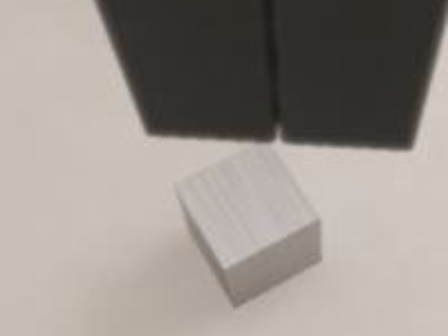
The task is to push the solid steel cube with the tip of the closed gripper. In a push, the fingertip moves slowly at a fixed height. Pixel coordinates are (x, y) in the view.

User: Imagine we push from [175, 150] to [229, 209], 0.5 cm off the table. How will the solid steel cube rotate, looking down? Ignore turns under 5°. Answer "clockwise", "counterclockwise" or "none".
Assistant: none
